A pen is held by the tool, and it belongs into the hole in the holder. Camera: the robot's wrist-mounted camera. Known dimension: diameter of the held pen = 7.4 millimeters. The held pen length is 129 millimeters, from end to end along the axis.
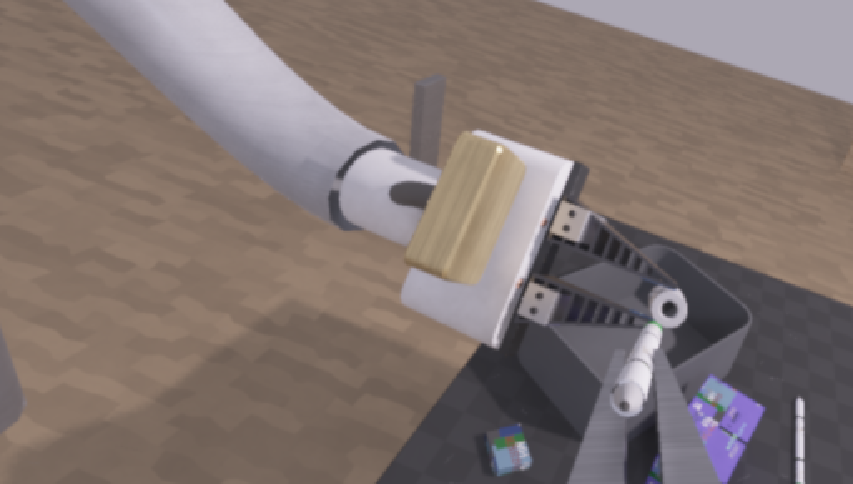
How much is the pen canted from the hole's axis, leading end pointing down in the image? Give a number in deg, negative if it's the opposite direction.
0
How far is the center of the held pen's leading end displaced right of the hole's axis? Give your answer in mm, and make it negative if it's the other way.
-8
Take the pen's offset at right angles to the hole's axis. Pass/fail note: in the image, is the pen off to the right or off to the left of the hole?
Off to the left
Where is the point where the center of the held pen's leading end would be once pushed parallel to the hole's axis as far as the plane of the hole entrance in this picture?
(652, 322)
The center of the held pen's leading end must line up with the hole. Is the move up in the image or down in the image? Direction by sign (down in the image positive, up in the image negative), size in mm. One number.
-6
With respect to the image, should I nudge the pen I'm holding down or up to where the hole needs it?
up
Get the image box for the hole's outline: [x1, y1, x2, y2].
[660, 301, 677, 318]
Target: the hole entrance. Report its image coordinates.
(669, 309)
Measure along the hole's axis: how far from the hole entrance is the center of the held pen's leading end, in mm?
Hard to tell when looking along the axis: roughly 14 to 42 mm. A side view would help.
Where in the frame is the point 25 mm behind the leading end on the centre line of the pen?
(650, 337)
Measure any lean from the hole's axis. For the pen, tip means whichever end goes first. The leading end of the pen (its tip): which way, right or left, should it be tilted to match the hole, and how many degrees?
Left, 3°
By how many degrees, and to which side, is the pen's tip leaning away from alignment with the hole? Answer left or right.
3 degrees, right
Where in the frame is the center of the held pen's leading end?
(653, 329)
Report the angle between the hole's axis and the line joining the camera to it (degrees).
5
